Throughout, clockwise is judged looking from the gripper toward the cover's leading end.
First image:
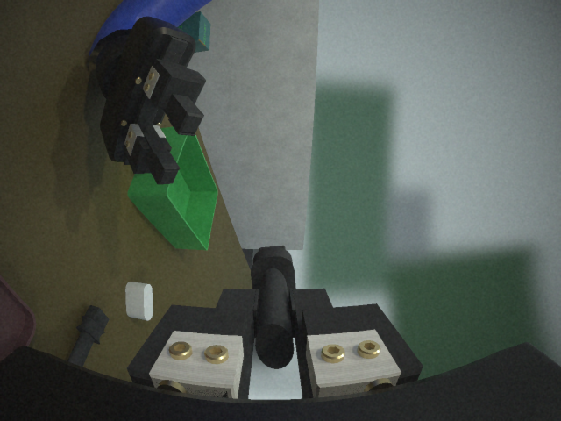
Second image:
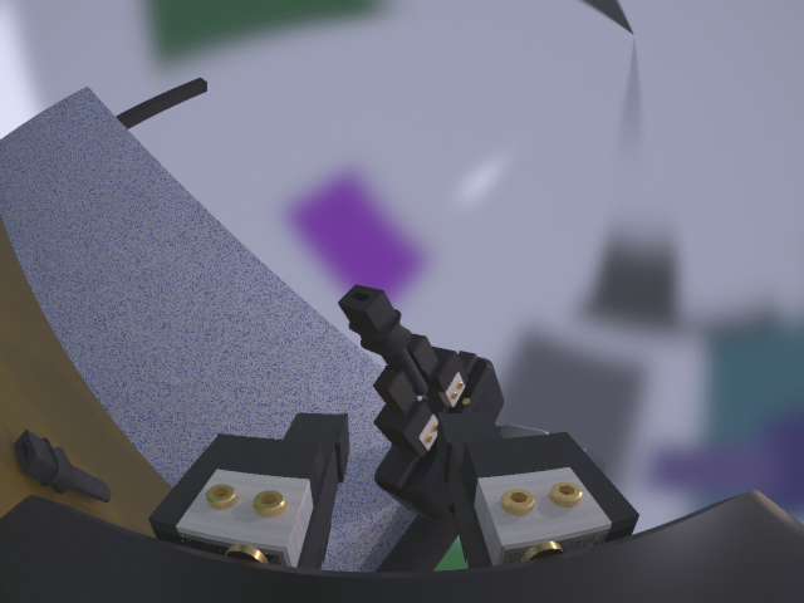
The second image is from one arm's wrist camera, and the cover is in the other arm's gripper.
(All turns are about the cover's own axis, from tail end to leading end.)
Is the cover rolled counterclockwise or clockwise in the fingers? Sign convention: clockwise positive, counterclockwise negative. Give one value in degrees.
-5.7

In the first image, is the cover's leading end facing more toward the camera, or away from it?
away
